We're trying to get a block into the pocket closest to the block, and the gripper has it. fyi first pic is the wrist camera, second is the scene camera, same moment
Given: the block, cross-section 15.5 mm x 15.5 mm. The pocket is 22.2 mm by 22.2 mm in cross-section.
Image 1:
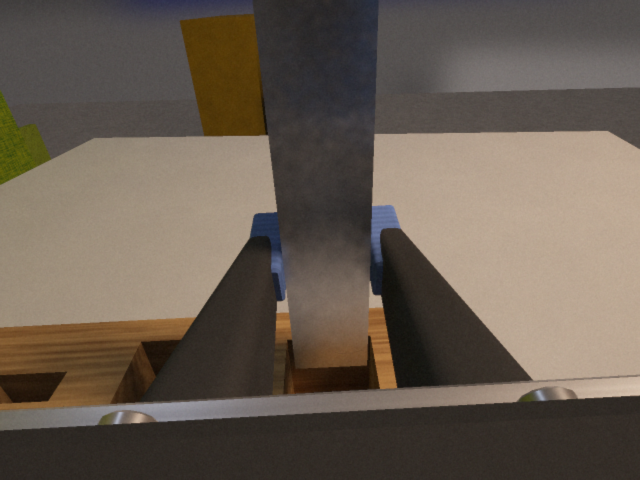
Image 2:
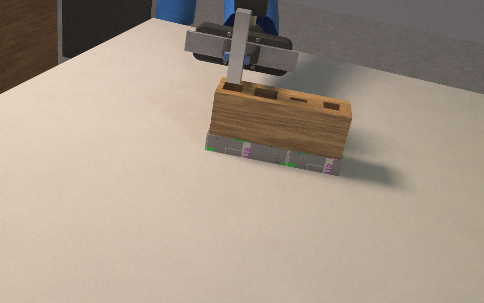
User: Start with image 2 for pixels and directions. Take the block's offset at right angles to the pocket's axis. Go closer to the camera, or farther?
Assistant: Farther.
